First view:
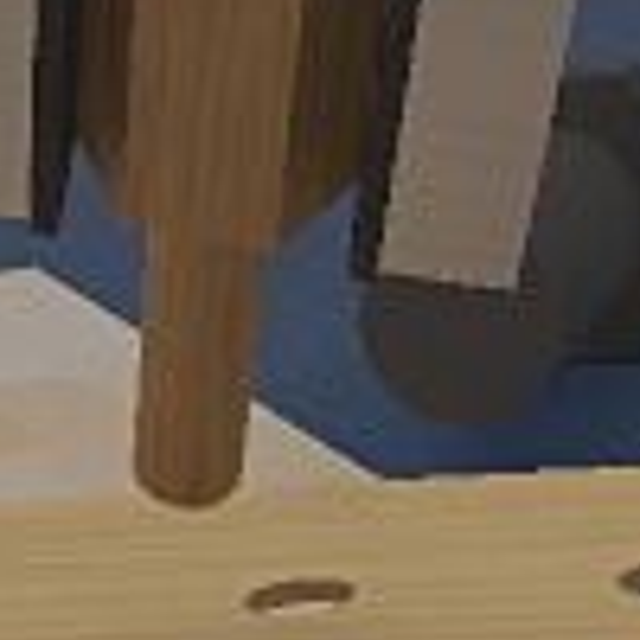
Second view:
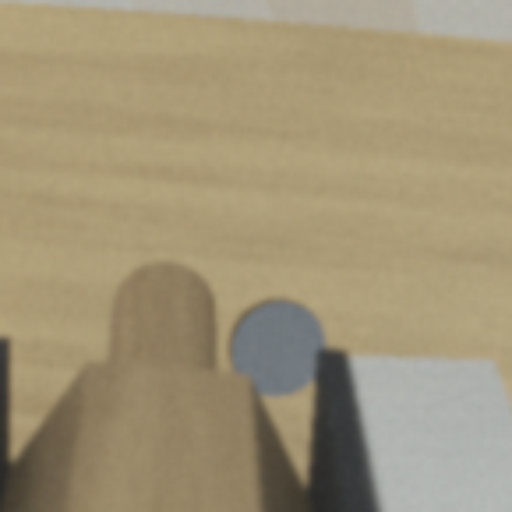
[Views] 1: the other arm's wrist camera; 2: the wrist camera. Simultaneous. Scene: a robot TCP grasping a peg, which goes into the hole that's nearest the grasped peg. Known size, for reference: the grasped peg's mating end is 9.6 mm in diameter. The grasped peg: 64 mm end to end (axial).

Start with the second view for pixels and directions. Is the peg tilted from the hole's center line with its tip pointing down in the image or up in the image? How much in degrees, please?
32° up
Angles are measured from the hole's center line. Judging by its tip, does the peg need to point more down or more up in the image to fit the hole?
down
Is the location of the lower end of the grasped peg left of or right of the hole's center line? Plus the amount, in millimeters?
8 mm left
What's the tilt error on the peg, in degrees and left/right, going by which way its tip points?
10° left
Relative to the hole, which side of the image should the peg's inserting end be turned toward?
Right
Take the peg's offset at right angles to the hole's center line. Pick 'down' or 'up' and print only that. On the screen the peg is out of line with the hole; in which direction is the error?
up
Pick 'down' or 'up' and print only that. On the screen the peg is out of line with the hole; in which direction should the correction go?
down
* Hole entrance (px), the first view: (300, 596)
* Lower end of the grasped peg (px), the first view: (187, 466)
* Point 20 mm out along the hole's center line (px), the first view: (274, 371)
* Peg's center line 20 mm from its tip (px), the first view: (203, 298)
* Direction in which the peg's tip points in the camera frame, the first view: [-0.12, 0.51, 0.85]
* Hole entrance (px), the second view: (276, 347)
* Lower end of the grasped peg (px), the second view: (164, 309)
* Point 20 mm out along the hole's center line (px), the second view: (238, 314)
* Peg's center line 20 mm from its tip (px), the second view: (160, 400)
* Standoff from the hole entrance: 12 mm
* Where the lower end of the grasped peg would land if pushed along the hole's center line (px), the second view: (191, 329)
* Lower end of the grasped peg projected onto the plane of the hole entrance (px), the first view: (204, 598)
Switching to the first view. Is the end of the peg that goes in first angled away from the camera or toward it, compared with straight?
away
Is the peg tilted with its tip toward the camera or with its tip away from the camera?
It's tilted 33° with its tip away from the camera.
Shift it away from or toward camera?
Toward
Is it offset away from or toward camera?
Away
